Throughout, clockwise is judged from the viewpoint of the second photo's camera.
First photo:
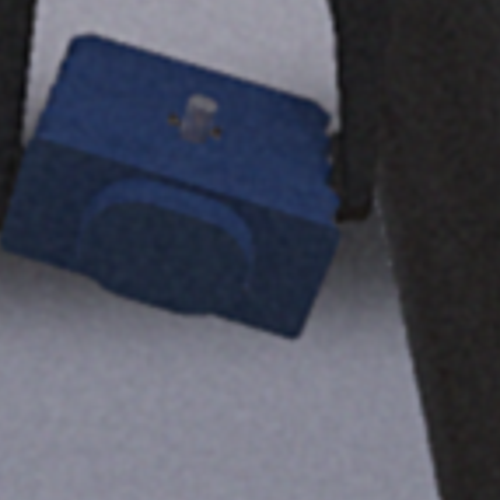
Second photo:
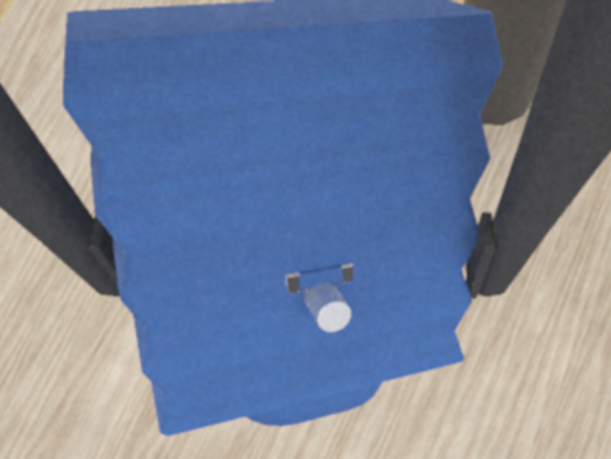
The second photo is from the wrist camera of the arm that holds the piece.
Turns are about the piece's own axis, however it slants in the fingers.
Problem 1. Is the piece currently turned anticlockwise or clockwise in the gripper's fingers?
Anticlockwise
